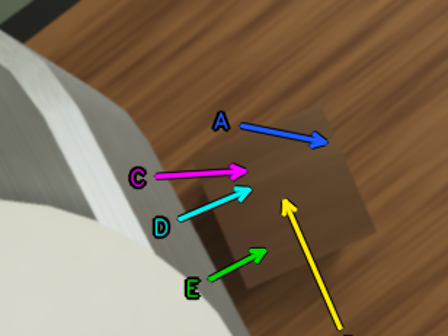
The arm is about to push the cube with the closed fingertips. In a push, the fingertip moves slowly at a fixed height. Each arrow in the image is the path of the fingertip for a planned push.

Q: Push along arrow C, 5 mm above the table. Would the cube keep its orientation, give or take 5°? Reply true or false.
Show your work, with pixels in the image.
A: The push goes from [157, 176] to [243, 171].
In the image, it goes mostly right.
The center of mass is at [284, 197].
The push's line passes above the center of mass.
Pushing right, above the center of mass, turns it clockwise.
Answer: false
